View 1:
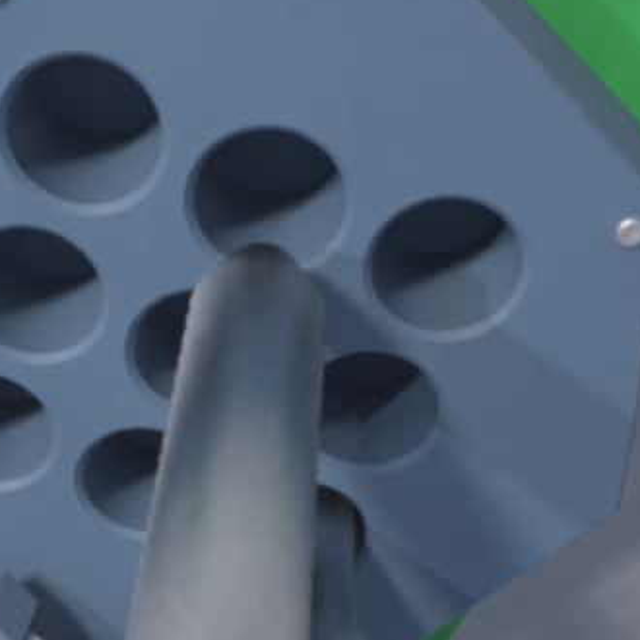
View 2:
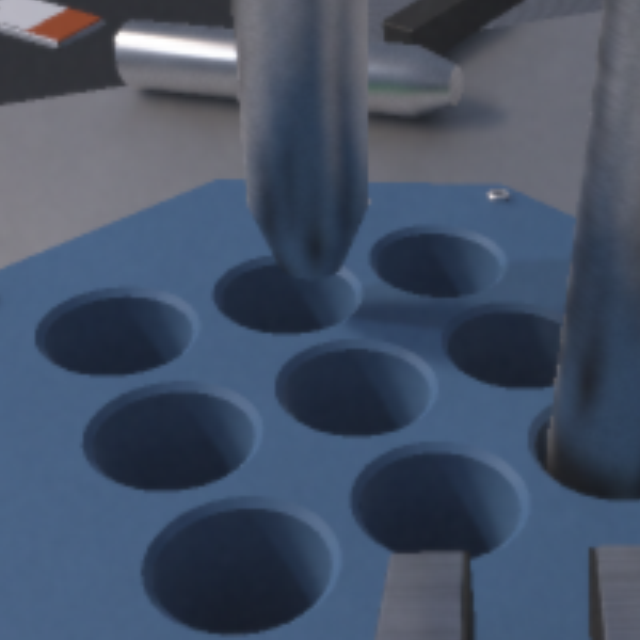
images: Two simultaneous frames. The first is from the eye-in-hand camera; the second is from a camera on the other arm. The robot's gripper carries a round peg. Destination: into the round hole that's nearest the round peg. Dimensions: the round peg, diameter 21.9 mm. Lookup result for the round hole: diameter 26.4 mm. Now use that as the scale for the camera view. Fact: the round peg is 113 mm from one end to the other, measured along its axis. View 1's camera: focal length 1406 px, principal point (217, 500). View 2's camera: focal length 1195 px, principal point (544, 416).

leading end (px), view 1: (262, 274)
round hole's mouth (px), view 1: (268, 205)
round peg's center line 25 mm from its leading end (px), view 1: (252, 358)
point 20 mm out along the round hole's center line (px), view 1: (263, 264)
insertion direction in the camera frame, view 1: [0.07, -0.63, 0.77]
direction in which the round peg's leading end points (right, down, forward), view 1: [0.09, -0.64, 0.77]
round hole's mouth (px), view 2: (288, 292)
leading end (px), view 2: (310, 261)
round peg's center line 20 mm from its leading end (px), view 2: (307, 166)
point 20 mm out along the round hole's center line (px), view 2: (284, 202)
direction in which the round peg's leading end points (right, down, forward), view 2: [-0.09, 0.77, 0.63]
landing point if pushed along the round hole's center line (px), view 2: (312, 308)
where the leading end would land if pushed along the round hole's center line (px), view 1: (265, 243)
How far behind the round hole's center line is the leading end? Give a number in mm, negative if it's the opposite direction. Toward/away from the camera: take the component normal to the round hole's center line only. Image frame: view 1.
7.3
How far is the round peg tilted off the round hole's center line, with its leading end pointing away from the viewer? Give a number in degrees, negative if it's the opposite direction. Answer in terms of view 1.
-0.6
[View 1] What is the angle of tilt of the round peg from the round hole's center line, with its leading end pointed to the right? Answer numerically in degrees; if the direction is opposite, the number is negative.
1.0
